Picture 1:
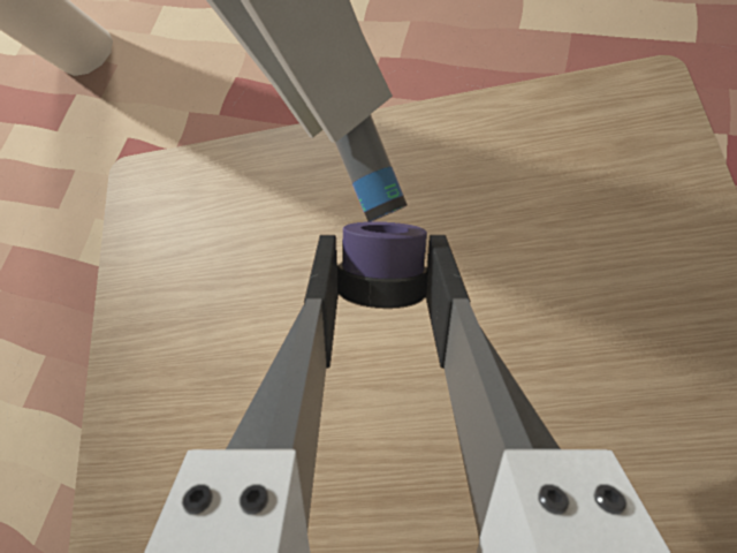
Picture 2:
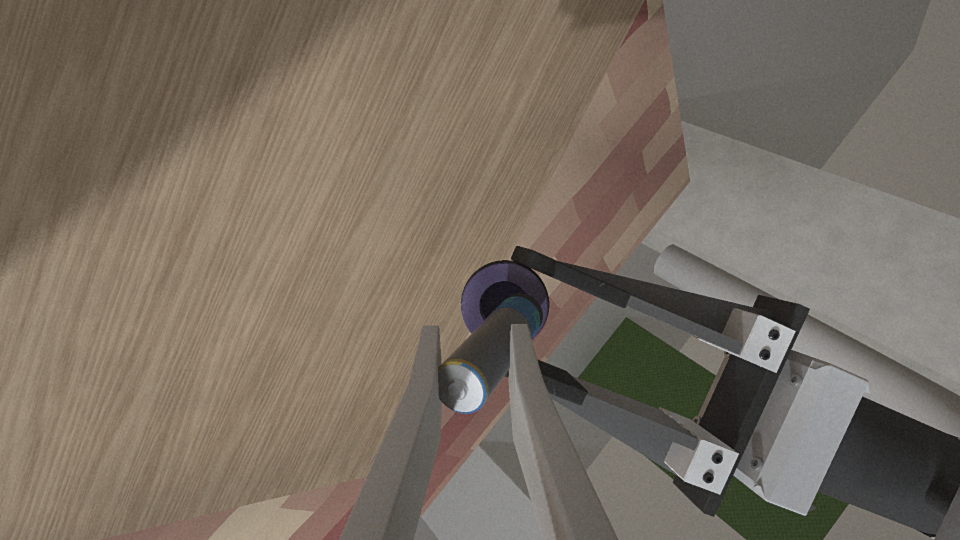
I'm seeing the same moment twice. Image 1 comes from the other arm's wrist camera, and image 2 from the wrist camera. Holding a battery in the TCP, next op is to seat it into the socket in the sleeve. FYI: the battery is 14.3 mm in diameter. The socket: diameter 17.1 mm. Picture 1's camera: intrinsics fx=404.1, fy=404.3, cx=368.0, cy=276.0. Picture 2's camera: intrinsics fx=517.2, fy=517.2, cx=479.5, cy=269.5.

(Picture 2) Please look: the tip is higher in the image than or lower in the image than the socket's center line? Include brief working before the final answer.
Tip at (522, 313), socket at (504, 306)
Gap along the axis ≈ 5.9 mm
Pushed straight in, it lands at (521, 312)
Its miss has a component of 6.0 px toward the bottom of the picture
Scale that way ≈ 2.95 px/mm
Offset = 6.0 / 2.95 = 2.0 mm
Answer: Lower
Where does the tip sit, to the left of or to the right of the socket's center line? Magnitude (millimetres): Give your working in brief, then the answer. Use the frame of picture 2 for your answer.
Tip at (522, 313), socket at (504, 306)
Gap along the axis ≈ 5.9 mm
Pushed straight in, it lands at (521, 312)
Its miss has a component of 17.6 px to the right
Scale that way ≈ 2.95 px/mm
Offset = 17.6 / 2.95 = 6.0 mm
Answer: 6.0 mm right
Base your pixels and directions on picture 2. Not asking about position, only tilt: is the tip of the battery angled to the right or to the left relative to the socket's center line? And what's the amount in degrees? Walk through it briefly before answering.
Tip at (522, 313)
50 mm back along its center line: (458, 388)
If it were straight, that would be at (526, 325)
The difference has a component of 69.0 px to the left
At about 4.2 px/mm, that's 69.0 / 4.2 = 16.4 mm
Its rear end leans asin(16.4 / 50) = 19° that way, so its tip points to the right
Answer: 19° right
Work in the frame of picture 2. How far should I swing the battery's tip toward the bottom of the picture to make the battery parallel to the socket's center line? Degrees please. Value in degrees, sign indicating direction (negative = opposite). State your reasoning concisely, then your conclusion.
Tip at (522, 313)
50 mm back along its center line: (458, 388)
If it were straight, that would be at (526, 325)
The difference has a component of 67.2 px toward the bottom of the picture
At about 4.22 px/mm, that's 67.2 / 4.22 = 15.9 mm
Its rear end leans asin(15.9 / 50) = 19° that way, so its tip points toward the top of the picture
Answer: 19
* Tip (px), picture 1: (388, 214)
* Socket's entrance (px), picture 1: (384, 228)
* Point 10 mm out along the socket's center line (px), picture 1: (386, 199)
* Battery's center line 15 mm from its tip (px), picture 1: (370, 171)
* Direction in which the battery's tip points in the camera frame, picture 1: [0.39, 0.92, 0.10]
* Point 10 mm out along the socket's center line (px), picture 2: (503, 307)
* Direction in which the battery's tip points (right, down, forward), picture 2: [0.38, -0.30, 0.88]
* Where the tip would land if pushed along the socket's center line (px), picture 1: (387, 232)
